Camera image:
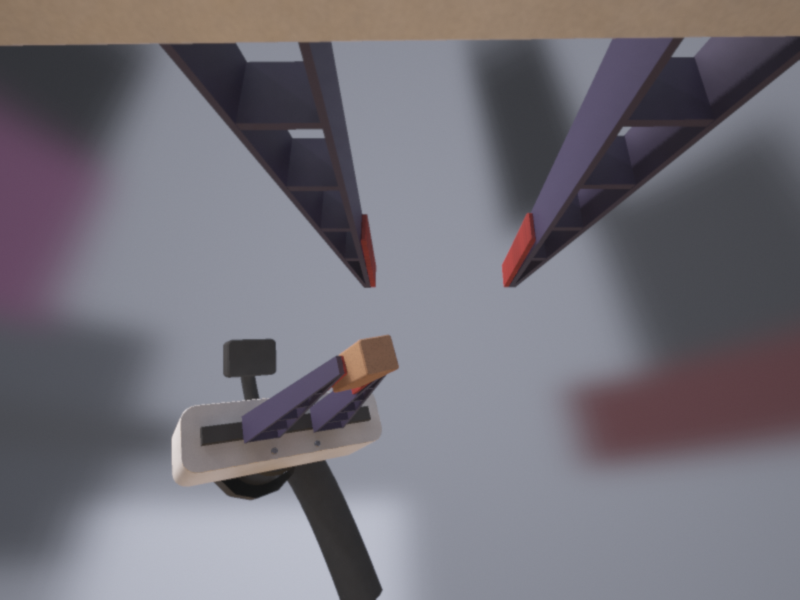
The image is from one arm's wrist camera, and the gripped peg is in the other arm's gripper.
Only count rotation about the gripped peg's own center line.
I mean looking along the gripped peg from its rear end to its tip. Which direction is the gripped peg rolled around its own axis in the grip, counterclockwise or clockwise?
Clockwise
